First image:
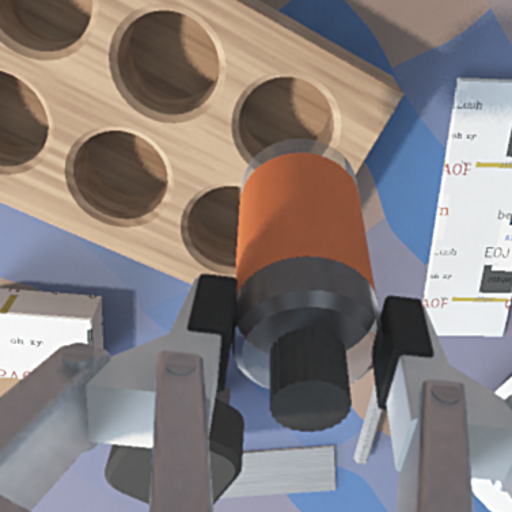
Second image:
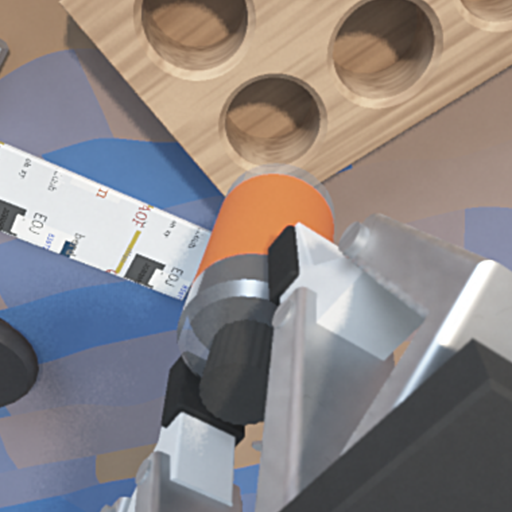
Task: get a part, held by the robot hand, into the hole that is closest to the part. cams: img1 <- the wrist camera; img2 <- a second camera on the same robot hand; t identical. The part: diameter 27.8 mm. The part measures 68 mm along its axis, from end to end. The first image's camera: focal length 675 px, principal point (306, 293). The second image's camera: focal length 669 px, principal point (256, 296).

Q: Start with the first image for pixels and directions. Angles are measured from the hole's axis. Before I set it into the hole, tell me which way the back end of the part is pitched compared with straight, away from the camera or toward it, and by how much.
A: Away from the camera by 11.7°

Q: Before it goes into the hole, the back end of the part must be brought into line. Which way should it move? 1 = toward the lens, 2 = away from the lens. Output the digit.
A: 1

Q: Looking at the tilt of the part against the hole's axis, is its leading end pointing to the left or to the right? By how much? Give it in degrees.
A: right, 1.1°

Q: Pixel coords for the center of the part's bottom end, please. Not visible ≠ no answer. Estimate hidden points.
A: (299, 185)

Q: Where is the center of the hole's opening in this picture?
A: (286, 127)

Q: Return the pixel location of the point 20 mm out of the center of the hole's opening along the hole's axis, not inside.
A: (287, 148)

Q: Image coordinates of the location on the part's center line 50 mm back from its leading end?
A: (306, 332)

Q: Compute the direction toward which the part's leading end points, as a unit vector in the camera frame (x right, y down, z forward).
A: [-0.04, -0.67, 0.74]

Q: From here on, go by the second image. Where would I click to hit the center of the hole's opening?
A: (273, 127)

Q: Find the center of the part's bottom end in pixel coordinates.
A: (279, 212)

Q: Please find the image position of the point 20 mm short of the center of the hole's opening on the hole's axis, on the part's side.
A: (278, 158)

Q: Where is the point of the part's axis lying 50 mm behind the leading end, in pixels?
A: (253, 331)

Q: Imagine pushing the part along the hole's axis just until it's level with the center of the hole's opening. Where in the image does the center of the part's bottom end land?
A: (266, 132)

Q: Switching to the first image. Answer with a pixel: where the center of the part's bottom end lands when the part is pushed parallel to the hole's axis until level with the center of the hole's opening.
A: (293, 130)
